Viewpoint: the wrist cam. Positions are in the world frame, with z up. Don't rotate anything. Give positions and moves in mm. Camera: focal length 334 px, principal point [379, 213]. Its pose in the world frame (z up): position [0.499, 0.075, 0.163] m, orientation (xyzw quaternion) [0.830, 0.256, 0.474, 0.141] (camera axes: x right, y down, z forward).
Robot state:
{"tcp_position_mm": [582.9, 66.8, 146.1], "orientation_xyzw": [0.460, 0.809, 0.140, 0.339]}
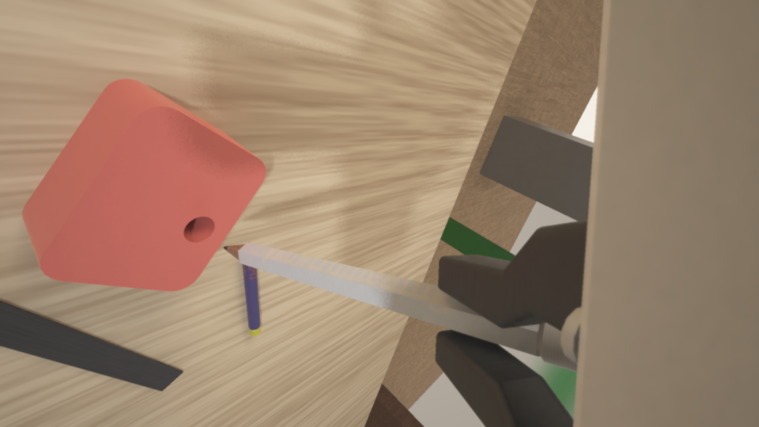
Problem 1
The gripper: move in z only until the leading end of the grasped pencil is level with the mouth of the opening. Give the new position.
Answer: [582.9, 66.8, 138.3]
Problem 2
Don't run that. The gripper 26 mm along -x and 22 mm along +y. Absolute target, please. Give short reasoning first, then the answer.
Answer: Now at [582.9, 66.8, 146.1]
Move by [-26.0, 22.0, 0.0]
x: 582.9 - 26.0 = 556.9
y: 66.8 + 22.0 = 88.8
z: 146.1 + 0.0 = 146.1
Answer: [556.9, 88.8, 146.1]
